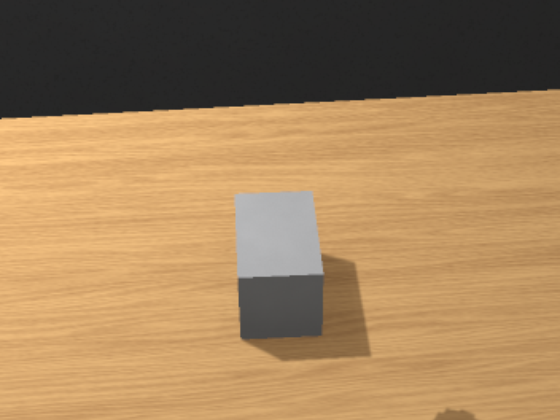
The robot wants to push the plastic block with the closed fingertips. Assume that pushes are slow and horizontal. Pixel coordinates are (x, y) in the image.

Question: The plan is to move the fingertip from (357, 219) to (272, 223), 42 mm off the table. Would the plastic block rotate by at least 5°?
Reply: Yes

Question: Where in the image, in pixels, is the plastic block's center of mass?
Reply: (277, 263)
